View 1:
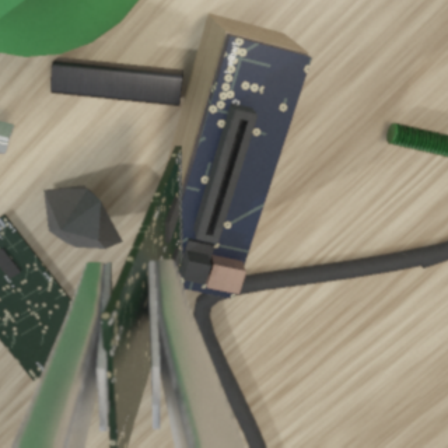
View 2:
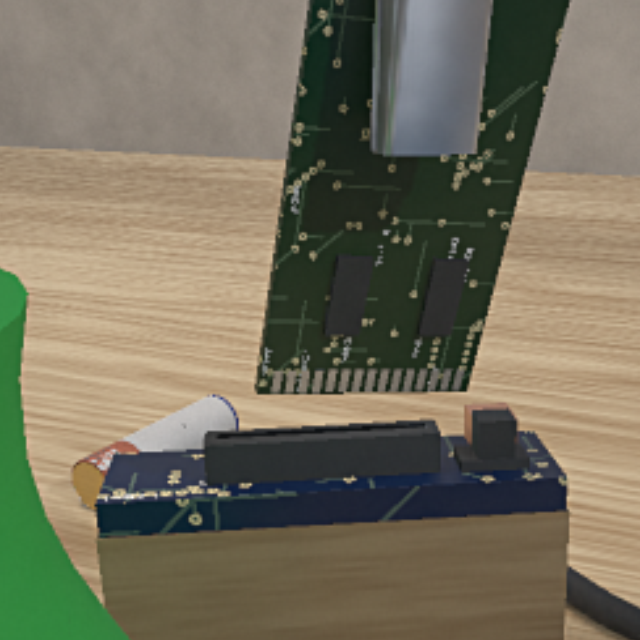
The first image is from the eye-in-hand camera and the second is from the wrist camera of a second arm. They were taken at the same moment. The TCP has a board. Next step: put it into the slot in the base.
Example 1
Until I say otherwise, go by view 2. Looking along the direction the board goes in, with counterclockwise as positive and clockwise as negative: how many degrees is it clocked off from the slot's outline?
15°

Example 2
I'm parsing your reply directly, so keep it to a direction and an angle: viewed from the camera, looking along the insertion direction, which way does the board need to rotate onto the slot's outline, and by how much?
clockwise 15°

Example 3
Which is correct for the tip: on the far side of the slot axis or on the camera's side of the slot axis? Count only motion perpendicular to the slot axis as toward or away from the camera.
camera's side

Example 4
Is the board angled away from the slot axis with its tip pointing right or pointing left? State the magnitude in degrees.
11 deg left

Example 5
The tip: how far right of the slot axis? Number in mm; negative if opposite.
6.7

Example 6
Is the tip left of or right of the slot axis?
right

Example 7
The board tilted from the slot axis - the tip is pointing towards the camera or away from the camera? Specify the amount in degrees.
12 deg away
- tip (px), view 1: (179, 205)
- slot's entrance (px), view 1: (226, 179)
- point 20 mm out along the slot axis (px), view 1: (239, 210)
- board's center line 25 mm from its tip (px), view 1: (158, 265)
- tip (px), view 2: (363, 391)
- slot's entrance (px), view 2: (321, 430)
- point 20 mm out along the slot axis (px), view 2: (315, 306)
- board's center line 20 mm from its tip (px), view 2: (389, 263)
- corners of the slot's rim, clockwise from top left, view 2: (216, 434), (424, 423), (426, 427), (216, 438)
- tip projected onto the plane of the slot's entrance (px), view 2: (365, 454)
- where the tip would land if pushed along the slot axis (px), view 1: (176, 189)
